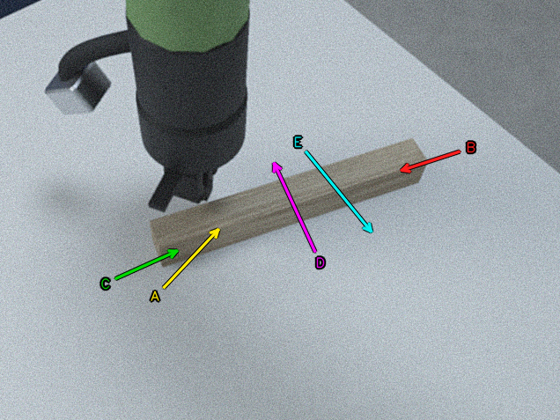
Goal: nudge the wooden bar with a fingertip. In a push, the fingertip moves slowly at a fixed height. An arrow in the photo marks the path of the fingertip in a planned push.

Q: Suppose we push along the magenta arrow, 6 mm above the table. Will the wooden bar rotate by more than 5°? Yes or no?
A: Yes
